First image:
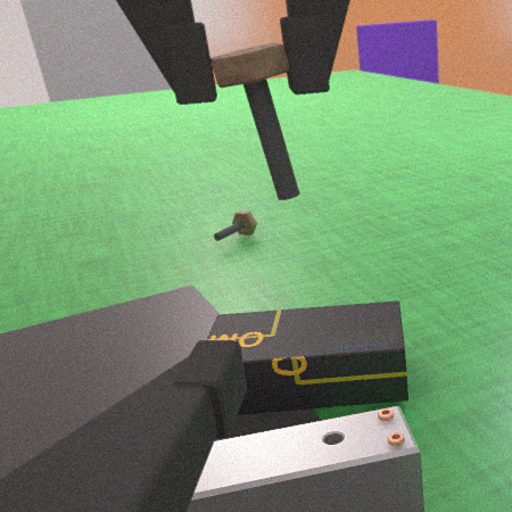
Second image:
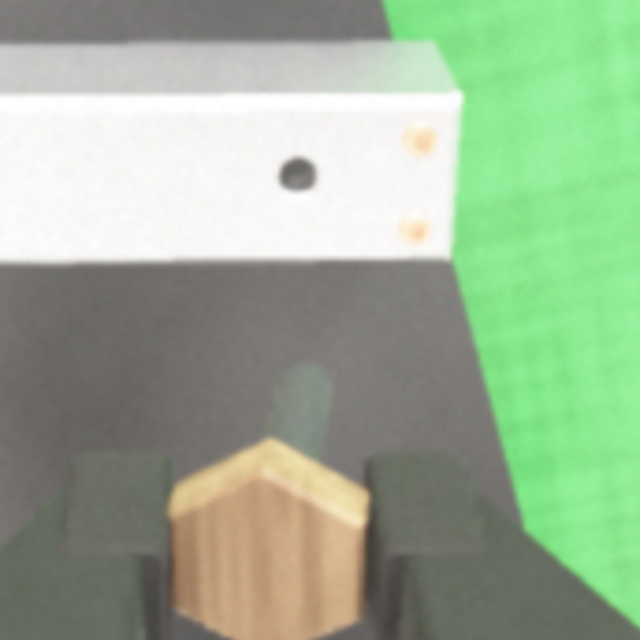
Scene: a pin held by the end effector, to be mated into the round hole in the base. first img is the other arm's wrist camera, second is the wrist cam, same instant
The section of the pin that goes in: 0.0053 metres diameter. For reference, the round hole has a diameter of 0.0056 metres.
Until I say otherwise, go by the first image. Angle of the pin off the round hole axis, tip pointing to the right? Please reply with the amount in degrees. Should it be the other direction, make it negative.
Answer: 8

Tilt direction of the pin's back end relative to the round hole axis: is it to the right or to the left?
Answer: left

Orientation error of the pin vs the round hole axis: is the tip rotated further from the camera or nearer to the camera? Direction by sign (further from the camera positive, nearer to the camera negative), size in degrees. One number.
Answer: 0

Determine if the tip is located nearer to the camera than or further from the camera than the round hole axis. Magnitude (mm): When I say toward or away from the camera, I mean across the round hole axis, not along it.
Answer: 1.7 mm further

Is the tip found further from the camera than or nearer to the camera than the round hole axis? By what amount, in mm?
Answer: 1.7 mm further
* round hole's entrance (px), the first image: (333, 437)
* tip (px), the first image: (289, 196)
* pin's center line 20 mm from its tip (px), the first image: (263, 109)
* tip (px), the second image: (304, 388)
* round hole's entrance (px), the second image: (297, 177)
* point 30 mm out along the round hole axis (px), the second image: (309, 257)
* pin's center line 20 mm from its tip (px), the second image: (282, 491)
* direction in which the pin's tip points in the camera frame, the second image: [0.14, -0.48, 0.87]
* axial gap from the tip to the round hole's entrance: 69.2 mm
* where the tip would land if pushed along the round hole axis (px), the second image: (279, 163)
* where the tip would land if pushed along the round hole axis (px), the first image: (323, 435)

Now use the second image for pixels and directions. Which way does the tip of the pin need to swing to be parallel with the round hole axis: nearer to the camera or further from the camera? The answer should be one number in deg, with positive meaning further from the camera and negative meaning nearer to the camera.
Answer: -1

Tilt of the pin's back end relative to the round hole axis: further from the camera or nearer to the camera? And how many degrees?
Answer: 1° nearer
